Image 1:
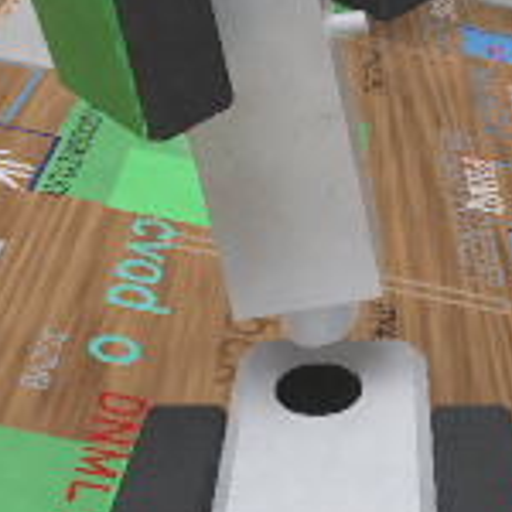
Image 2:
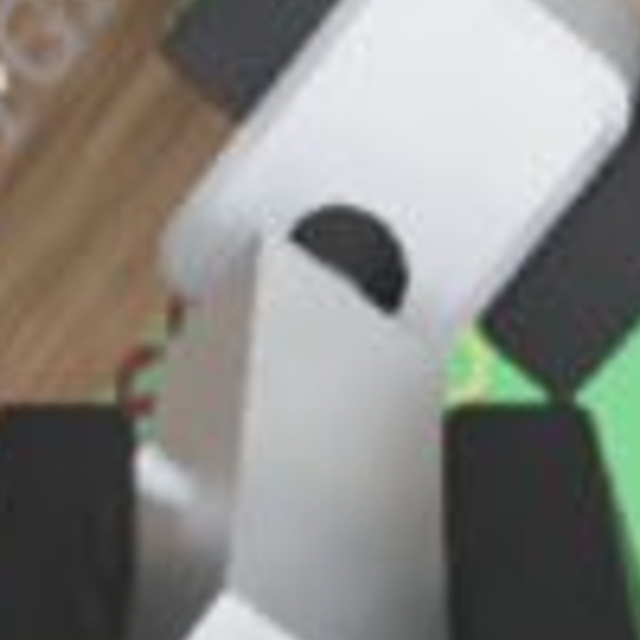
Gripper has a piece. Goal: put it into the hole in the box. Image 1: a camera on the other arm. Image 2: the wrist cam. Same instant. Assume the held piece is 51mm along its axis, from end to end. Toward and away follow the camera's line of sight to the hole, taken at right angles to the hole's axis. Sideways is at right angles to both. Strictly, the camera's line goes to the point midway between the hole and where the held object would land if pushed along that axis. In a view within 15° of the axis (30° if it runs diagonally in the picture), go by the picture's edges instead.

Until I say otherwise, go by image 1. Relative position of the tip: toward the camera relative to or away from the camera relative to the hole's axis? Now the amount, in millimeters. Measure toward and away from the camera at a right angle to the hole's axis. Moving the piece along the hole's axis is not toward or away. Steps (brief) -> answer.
Image 1: tip at [321, 320], hole at [318, 388]
Image 2: tip at [306, 320], hole at [344, 268]
Let g be the gap along the axis, d the offset away from image 1's camera, and s the offset to the right in image 1
s ≈ 0.3 mm
In image 1 it looks 6.5 mm out along the axis: 0.84 g + 0.55 d = 6.5
In image 2 it looks 4.1 mm out along the axis: 0.43 g + 0.9 d - 0.08 s = 4.1
Solving: g = 6.9 mm, d = 1.3 mm
Answer: 1.3 mm away
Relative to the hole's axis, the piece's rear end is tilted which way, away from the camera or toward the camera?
Toward
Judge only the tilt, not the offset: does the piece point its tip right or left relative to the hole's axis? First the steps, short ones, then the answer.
Tip at [321, 320]
30 mm back along its center line: [262, 67]
If it were straight, that would be at [319, 46]
The difference has a component of 56.0 px left
At about 10.05 px/mm, that's 56.0 / 10.05 = 5.6 mm
Its rear end leans asin(5.6 / 30) = 11° that way, so its tip points right
Answer: Right
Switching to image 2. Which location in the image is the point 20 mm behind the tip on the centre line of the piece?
[299, 463]
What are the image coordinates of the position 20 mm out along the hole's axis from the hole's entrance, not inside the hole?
[271, 393]
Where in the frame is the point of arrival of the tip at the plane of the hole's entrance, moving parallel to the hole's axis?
[330, 279]
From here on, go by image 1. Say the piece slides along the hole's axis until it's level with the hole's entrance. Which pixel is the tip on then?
[321, 381]
